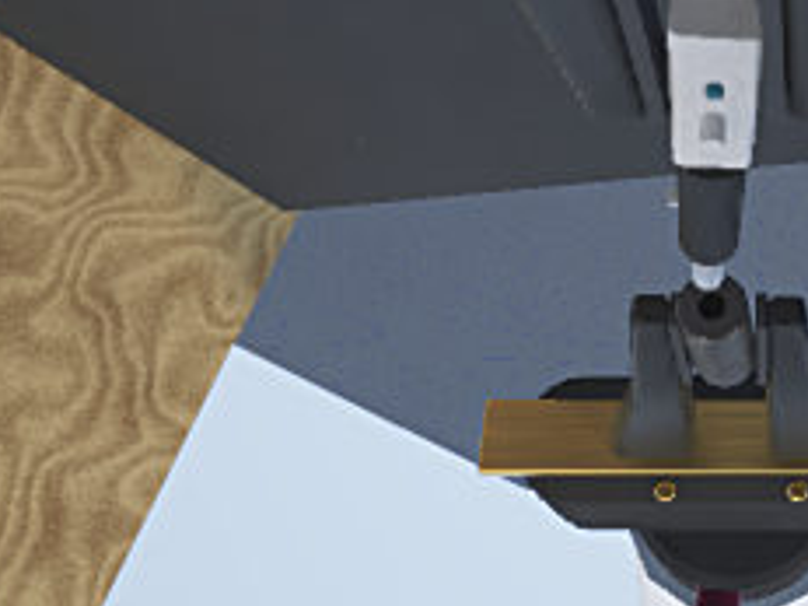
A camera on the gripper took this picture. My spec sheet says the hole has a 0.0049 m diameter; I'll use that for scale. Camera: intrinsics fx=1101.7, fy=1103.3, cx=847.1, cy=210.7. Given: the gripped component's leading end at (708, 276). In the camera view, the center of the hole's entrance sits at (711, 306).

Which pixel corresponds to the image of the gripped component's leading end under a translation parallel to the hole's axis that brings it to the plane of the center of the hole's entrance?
(720, 321)
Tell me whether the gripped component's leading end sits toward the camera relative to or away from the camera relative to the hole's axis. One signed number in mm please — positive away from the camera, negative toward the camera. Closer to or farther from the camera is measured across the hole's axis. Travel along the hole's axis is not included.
-3
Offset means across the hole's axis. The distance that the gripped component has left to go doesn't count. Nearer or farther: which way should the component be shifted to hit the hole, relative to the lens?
Farther
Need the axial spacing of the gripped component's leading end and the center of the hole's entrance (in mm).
21
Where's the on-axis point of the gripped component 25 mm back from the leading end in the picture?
(710, 208)
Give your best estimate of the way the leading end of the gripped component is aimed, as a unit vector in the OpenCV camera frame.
[-0.13, 0.41, 0.90]
